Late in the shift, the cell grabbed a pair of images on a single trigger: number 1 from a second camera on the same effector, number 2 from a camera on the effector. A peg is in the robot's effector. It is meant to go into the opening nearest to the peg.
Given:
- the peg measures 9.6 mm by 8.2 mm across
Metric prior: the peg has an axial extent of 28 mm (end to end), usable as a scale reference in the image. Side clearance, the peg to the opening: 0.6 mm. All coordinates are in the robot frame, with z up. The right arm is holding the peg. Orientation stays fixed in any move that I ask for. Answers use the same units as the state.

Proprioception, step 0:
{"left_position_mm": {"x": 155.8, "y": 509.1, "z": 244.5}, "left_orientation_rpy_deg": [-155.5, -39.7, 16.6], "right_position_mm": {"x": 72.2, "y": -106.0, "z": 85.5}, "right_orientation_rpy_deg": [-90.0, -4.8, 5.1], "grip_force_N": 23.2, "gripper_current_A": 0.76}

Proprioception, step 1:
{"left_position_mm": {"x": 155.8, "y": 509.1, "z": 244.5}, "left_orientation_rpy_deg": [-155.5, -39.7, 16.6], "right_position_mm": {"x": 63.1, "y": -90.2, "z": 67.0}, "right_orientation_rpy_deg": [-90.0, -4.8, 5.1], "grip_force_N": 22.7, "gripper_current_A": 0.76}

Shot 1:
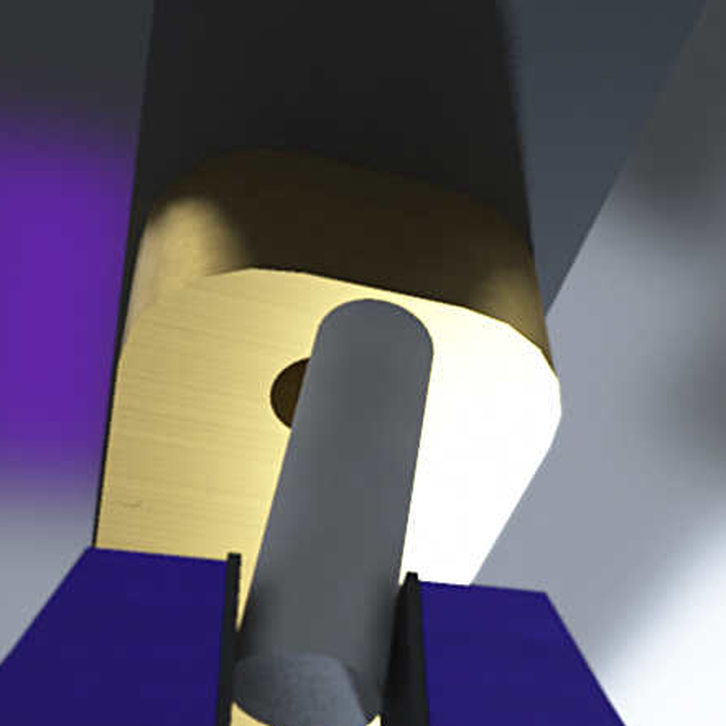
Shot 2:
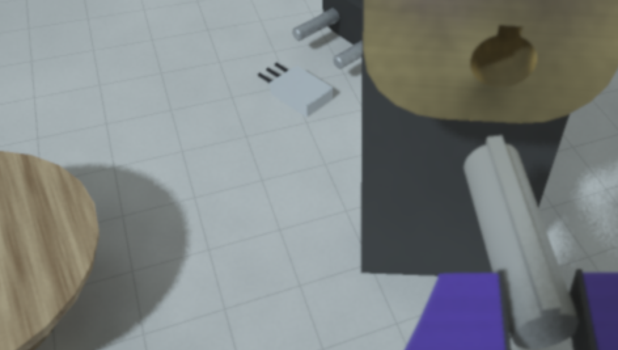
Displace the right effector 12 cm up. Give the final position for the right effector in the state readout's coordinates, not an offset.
{"x": 63.1, "y": -90.2, "z": 187.0}
